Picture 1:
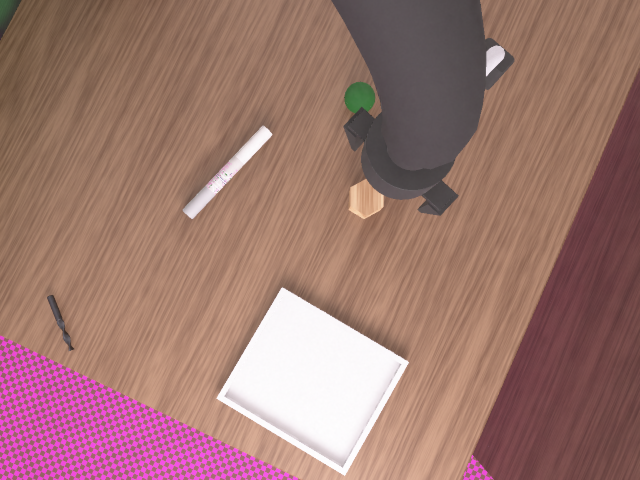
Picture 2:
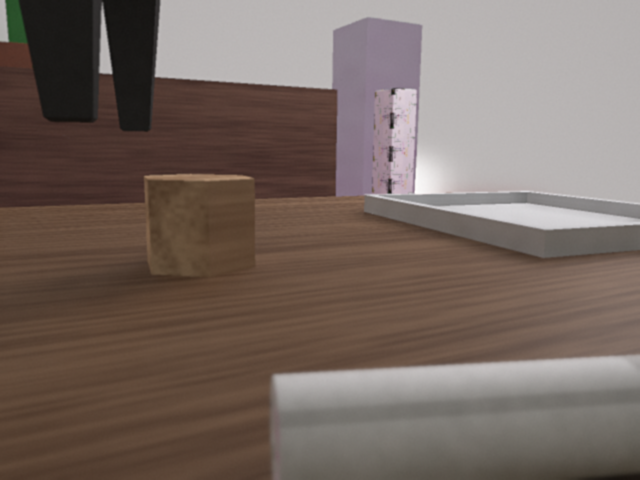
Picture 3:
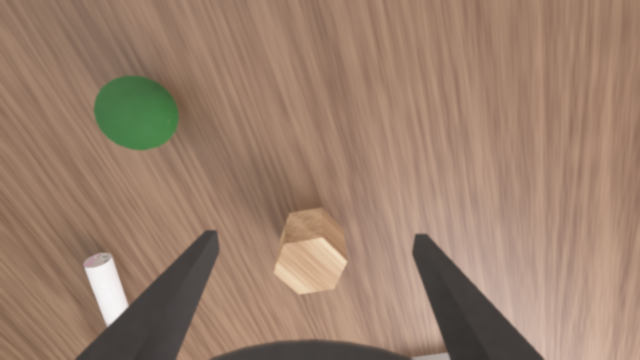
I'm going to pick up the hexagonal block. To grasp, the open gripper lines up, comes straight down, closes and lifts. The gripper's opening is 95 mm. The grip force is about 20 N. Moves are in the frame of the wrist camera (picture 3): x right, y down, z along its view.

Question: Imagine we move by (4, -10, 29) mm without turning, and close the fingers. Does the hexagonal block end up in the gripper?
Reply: No

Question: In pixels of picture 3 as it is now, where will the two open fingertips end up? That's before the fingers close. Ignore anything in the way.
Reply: (242, 213) and (406, 216)
